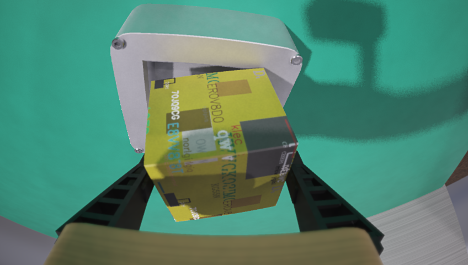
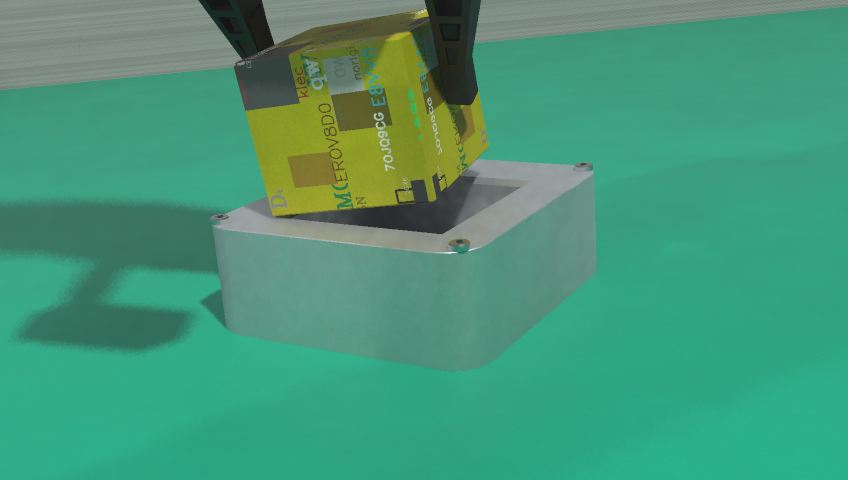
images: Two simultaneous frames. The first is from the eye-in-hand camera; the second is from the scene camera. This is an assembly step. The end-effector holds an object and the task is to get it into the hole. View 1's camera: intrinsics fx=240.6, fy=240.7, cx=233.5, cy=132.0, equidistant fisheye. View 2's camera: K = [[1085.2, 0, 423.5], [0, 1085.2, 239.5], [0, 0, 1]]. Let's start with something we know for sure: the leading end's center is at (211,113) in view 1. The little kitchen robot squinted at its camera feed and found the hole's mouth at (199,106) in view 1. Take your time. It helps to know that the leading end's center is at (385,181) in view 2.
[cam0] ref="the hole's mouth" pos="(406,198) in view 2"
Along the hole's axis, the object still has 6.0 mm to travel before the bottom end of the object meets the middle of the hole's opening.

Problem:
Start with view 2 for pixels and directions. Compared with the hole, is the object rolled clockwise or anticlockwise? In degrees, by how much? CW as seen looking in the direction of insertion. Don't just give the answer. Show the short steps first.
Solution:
Across its leading end, its midline runs from (311,188) to (464,173)
Matched to the hole, that would run from (317,183) to (458,178)
So it's rolled about 10° anticlockwise
=> 10 degrees anticlockwise

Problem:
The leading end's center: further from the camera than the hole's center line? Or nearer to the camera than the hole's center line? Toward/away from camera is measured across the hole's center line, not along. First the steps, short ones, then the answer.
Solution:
View 2: leading end at (385,181), hole at (406,198)
View 1: leading end at (211,113), hole at (199,106)
Let g be the gap along the axis, d the offset away from view 2's camera, and s the offset to the right in view 2
s ≈ -6.7 mm
In view 2 it looks 6.5 mm out along the axis: 0.96 g + 0.26 d = 6.5
In view 1 it looks 7.1 mm across the axis (right is positive): 0.5 d - 0.86 s = 7.1
Solving: g = 6.0 mm, d = 2.7 mm
=> Further

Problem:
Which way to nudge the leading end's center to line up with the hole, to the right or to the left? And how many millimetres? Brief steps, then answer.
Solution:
Leading end at (385,181), hole at (406,198)
Gap along the axis ≈ 6.0 mm
Pushed straight in, it lands at (386,198)
Its miss has a component of 19.8 px to the left
Scale that way ≈ 2.95 px/mm
Offset = 19.8 / 2.95 = 6.7 mm
=> 6.7 mm right
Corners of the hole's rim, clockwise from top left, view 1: (146,63), (260,72), (238,138), (153,133)
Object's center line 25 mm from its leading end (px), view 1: (217,147)
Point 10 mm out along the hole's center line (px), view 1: (198,119)
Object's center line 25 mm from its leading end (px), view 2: (369,109)
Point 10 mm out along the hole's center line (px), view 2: (404,169)
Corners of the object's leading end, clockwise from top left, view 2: (273,216), (344,163), (489,147), (434,202)
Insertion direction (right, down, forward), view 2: [0.07, 0.95, 0.30]
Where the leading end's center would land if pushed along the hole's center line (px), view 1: (211,105)
